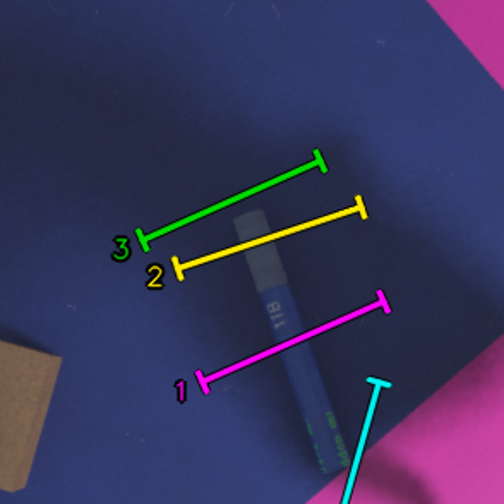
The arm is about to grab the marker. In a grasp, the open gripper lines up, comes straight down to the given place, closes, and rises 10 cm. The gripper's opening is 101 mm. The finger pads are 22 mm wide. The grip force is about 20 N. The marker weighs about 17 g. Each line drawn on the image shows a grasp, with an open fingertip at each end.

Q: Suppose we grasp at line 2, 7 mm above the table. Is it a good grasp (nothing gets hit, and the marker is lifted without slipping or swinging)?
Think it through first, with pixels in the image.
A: Open fingertips: [177, 268] and [361, 207]
Way in: clear.
The fingers overlap it by 10 mm from their tips.
Width at the pads: 16 mm
Once gripped, the pads press on it head-on.
Weight: about 17 g
Center of mass: [292, 341], 55 mm horizontally from the middle of where it's gripped
The pads can hold that.
Answer: Yes
